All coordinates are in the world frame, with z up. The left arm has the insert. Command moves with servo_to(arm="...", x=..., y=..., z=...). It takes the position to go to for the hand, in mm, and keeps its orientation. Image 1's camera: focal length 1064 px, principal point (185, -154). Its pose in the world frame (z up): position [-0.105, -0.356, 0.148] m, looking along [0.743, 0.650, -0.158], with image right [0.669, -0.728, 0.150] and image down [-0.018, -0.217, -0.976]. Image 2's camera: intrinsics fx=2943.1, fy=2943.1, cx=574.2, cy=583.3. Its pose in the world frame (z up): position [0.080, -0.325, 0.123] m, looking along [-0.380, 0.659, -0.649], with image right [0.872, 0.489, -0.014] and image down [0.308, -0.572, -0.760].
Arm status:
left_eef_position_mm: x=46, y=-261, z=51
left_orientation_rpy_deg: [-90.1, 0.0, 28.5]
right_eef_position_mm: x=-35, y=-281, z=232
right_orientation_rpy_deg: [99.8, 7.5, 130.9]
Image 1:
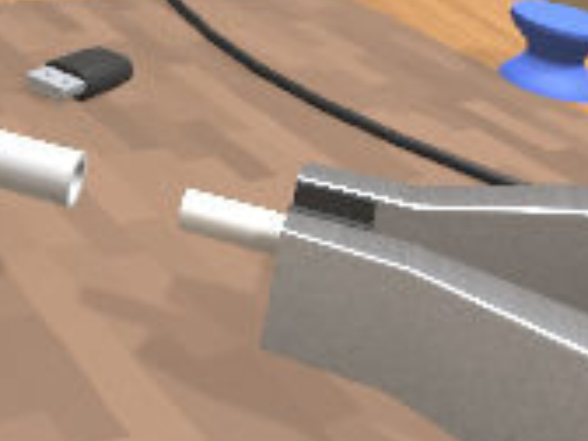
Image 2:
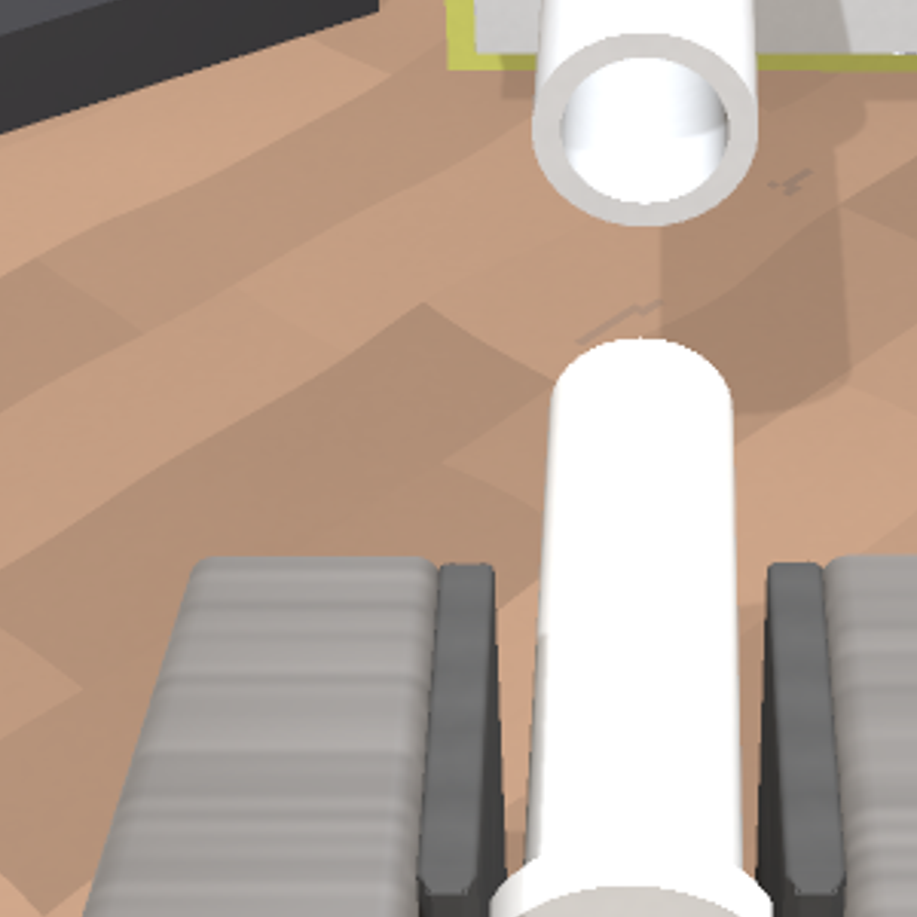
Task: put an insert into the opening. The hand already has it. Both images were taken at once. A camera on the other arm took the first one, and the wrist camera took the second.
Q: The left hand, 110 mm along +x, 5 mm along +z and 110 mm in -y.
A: servo_to(arm="left", x=156, y=-371, z=56)

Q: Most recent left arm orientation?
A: [-90.1, 0.0, 28.5]

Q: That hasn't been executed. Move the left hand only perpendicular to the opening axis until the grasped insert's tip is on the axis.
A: servo_to(arm="left", x=46, y=-261, z=51)
